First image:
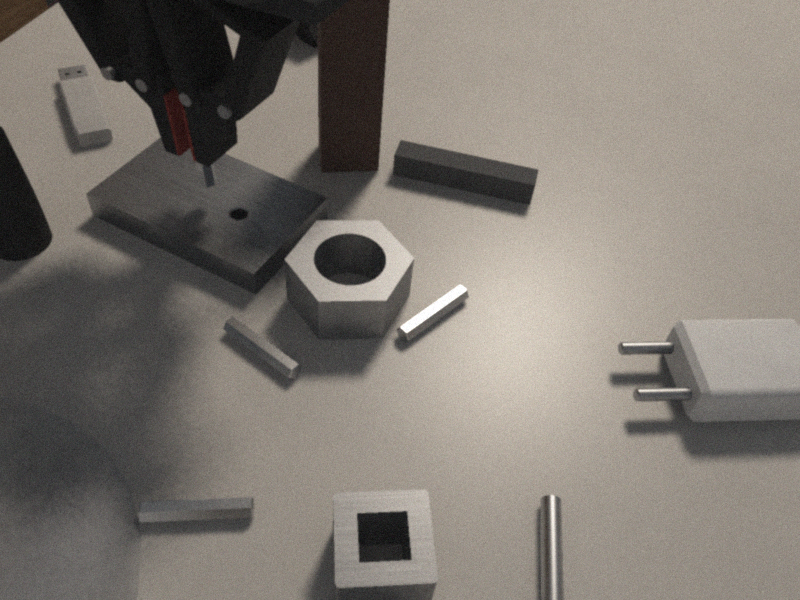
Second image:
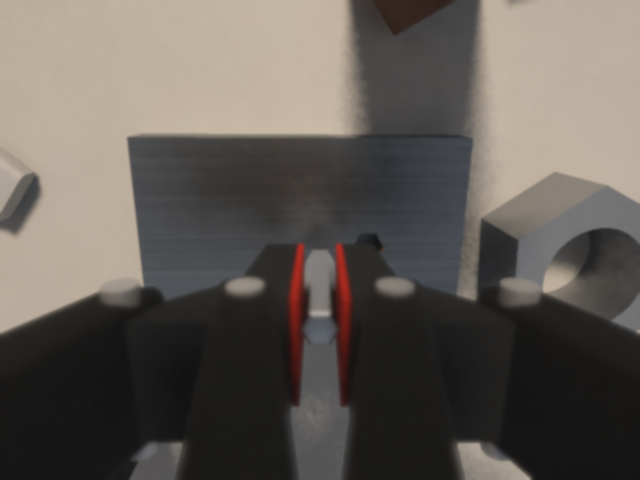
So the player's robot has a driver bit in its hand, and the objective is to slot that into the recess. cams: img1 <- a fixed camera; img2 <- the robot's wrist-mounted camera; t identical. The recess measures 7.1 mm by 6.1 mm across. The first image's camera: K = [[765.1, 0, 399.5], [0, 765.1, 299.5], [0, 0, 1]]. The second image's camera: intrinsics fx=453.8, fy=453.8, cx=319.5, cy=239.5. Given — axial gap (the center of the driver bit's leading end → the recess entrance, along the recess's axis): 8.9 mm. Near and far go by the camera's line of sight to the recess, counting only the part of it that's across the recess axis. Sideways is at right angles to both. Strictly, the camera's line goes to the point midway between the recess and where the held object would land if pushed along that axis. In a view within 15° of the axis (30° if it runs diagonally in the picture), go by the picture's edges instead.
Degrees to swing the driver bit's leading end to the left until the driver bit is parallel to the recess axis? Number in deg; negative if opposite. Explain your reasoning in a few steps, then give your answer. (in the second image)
Leading end at [320, 261]
30 mm back along its center line: [320, 325]
If it were straight, that would be at [335, 326]
The difference has a component of 13.7 px to the left
At about 6.36 px/mm, that's 13.7 / 6.36 = 2.2 mm
Its rear end leans asin(2.2 / 30) = 4° that way, so its leading end points to the right
Answer: 4
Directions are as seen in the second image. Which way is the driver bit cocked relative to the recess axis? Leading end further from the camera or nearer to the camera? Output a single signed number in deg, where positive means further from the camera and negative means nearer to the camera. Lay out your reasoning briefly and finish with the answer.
Leading end at [320, 261]
30 mm back along its center line: [320, 325]
If it were straight, that would be at [335, 326]
The difference has a component of 6.0 px nearer to the camera
At about 5.74 px/mm, that's 6.0 / 5.74 = 1.0 mm
Its rear end leans asin(1.0 / 30) = 2° that way, so its leading end points further from the camera
Answer: 2
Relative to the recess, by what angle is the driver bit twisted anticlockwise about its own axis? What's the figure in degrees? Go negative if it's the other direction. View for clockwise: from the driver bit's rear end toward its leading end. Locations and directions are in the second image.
1
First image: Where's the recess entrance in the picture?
[238, 213]
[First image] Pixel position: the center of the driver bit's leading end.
[208, 183]
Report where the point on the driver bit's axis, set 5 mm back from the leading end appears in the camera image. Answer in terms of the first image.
[206, 172]
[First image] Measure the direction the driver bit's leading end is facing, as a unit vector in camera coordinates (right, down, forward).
[-0.01, 0.69, 0.72]
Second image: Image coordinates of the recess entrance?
[369, 247]
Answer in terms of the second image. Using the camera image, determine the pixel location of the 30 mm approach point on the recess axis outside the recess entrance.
[400, 299]
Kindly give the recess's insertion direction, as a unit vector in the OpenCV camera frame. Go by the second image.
[-0.08, -0.29, 0.95]
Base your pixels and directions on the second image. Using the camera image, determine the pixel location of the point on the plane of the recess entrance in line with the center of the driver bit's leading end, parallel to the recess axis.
[317, 249]
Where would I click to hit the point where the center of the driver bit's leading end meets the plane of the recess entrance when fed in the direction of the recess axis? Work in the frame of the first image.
[211, 201]
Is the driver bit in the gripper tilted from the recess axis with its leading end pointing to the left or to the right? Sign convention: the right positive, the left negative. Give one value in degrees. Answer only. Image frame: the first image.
3
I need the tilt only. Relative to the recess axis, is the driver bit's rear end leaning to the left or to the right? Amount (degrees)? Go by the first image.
3° left
